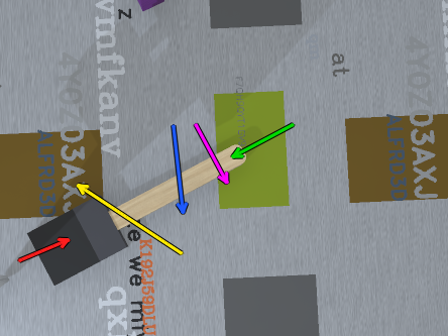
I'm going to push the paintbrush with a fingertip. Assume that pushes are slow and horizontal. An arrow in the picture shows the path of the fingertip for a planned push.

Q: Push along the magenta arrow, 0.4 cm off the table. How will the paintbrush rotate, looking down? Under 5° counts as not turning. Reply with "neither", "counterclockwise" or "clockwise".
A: clockwise

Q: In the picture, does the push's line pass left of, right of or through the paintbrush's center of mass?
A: Right of it

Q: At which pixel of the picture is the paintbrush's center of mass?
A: [119, 218]

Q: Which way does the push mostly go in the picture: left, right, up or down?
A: down

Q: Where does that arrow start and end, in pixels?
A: From [196, 125] to [226, 182]
